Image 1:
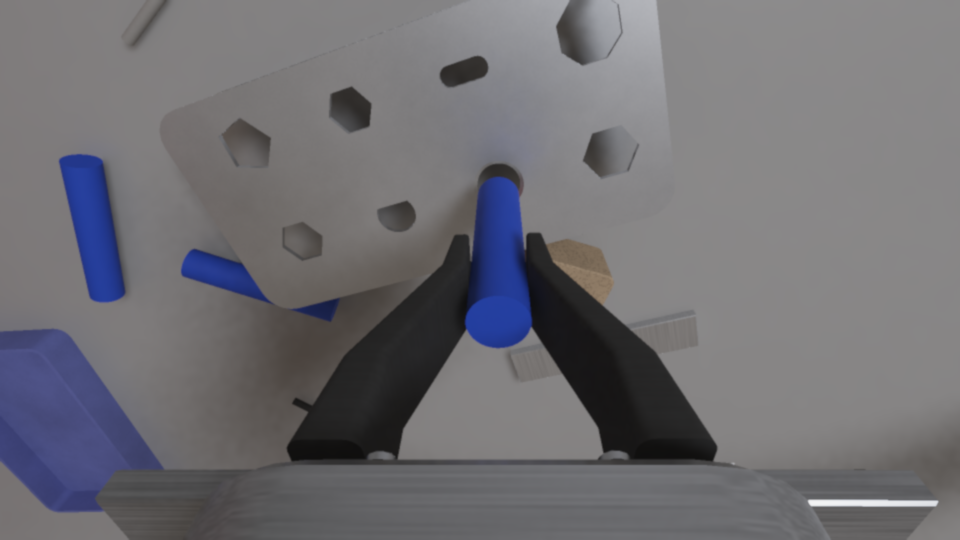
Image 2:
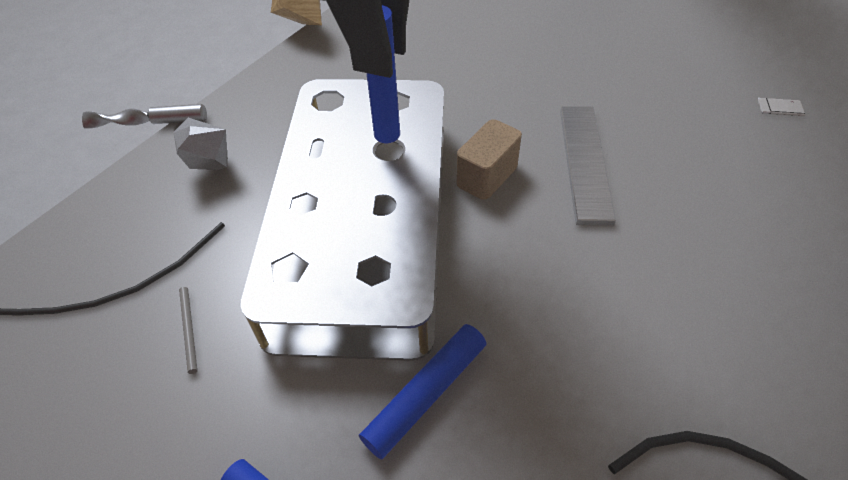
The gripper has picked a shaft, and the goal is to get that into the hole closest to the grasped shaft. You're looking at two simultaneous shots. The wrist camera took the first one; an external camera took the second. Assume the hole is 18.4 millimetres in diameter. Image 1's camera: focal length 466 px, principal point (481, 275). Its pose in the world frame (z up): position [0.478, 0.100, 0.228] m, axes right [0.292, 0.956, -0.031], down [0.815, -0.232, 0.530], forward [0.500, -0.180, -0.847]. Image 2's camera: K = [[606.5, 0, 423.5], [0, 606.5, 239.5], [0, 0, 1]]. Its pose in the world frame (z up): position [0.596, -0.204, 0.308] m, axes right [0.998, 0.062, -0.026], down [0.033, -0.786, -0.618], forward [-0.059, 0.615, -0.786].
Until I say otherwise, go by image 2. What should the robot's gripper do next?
It's lined up and straight, so push it straight in.
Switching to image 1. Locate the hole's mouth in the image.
(498, 185)
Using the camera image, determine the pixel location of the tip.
(498, 196)
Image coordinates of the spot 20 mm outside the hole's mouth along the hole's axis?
(498, 203)
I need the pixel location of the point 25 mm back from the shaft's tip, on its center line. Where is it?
(498, 223)
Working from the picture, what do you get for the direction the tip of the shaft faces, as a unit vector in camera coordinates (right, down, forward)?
[0.03, -0.53, 0.85]
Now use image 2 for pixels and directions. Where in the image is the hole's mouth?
(388, 149)
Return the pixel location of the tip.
(387, 134)
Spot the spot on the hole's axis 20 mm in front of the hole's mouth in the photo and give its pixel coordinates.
(386, 125)
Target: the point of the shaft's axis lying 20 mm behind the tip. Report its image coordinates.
(384, 109)
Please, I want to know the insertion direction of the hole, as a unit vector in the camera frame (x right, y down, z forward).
[0.03, 0.62, 0.79]
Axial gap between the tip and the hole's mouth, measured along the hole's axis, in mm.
13.1 mm
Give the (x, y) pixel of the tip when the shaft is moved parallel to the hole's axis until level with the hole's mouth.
(388, 149)
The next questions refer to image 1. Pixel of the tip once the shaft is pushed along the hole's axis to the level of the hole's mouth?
(498, 185)
